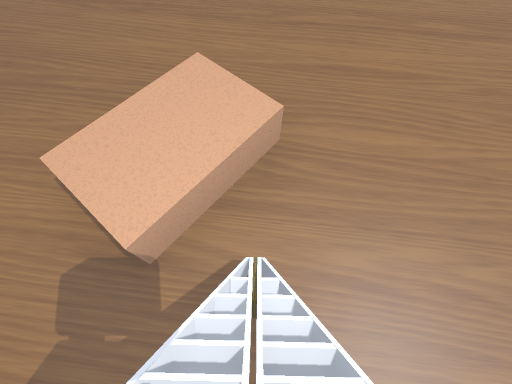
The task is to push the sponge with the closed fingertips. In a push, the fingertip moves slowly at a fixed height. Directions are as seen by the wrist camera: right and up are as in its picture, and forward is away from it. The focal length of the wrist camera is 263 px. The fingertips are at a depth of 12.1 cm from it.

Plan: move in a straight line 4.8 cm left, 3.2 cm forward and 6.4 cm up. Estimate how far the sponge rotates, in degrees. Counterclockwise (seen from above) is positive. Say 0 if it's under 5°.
0

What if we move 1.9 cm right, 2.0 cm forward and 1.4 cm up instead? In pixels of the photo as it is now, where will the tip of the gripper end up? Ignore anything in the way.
(291, 229)

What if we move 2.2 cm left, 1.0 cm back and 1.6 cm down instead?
(203, 309)
